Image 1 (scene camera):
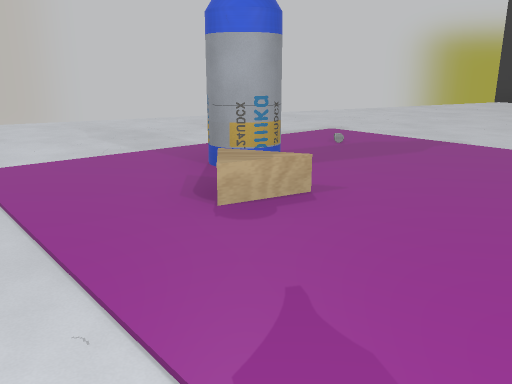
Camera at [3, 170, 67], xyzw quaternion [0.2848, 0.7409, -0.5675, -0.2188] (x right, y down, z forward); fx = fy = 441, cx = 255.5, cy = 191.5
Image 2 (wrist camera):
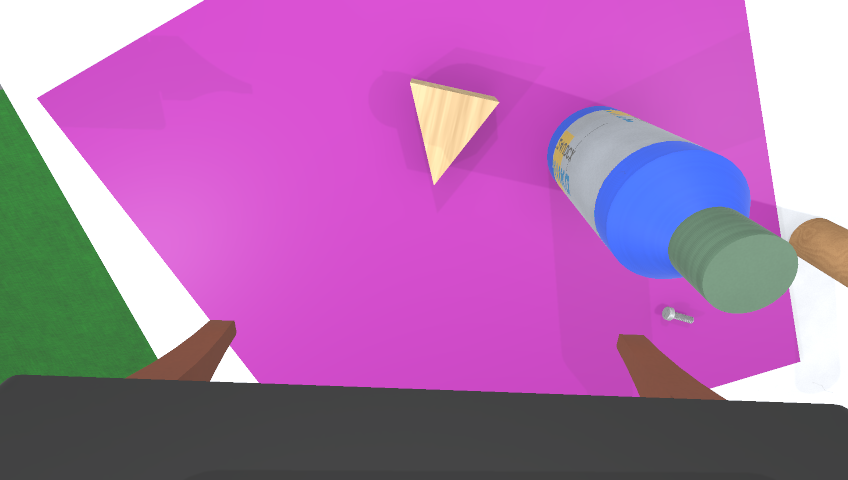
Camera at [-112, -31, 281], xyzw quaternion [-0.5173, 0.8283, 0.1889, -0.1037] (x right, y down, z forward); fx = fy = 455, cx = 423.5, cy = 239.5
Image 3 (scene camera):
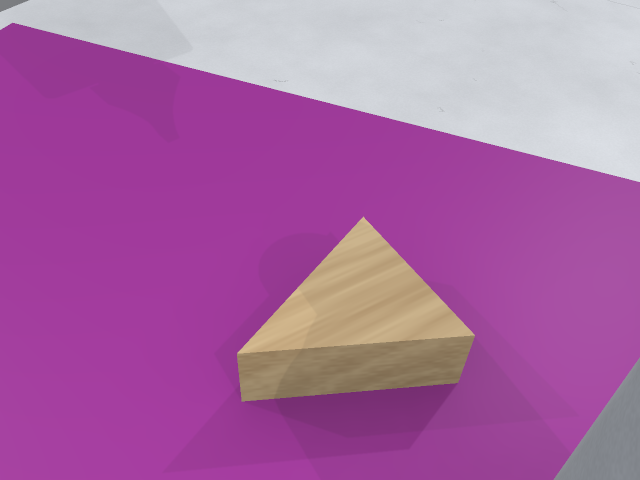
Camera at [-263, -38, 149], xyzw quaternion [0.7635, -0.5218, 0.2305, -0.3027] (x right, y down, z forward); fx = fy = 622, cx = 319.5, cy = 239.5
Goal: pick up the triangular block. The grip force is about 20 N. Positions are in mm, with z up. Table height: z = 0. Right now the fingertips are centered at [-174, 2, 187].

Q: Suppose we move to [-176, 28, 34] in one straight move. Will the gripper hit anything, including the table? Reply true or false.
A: false
